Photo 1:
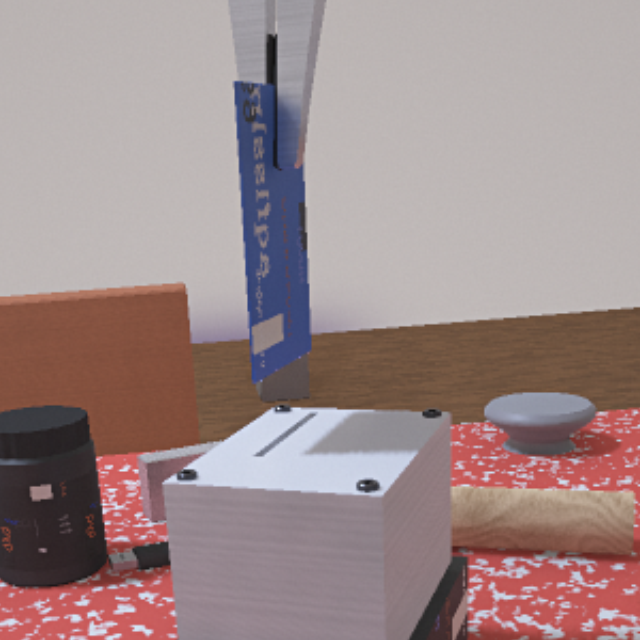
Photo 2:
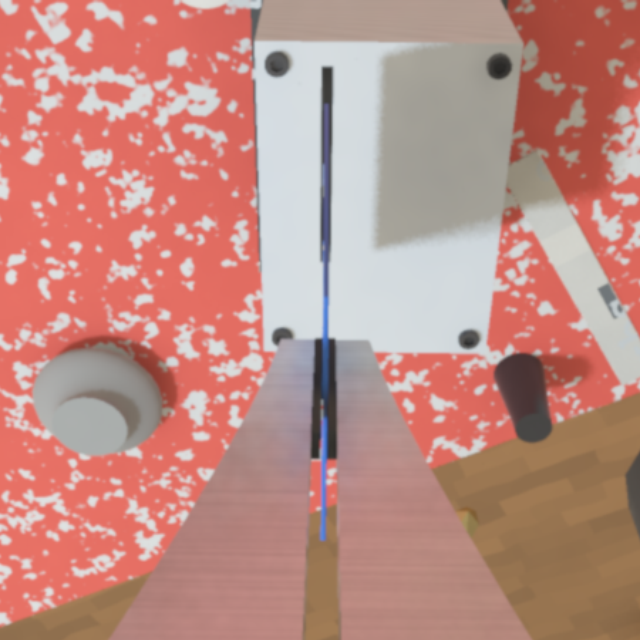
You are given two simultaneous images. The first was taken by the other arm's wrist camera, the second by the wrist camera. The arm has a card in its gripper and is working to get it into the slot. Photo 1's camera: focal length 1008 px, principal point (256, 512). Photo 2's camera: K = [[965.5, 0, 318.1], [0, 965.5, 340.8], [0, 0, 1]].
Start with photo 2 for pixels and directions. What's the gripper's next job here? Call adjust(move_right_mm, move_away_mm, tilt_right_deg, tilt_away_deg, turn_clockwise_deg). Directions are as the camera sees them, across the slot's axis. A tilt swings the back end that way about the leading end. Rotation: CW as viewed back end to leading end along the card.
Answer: adjust(0.1, -0.1, 0, 0, 0)
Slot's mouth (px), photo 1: (288, 432)
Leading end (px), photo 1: (284, 366)
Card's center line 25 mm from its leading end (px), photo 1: (280, 289)
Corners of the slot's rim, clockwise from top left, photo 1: (253, 456), (310, 412), (318, 412), (262, 456)
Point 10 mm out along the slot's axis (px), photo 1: (286, 403)
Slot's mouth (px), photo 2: (326, 170)
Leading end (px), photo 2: (325, 208)
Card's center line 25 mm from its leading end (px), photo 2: (325, 258)
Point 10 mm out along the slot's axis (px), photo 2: (326, 186)
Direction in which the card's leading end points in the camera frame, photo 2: [0.01, -0.56, 0.83]
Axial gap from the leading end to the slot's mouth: 22.8 mm
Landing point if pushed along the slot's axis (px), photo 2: (325, 170)
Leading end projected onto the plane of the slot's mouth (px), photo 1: (287, 432)
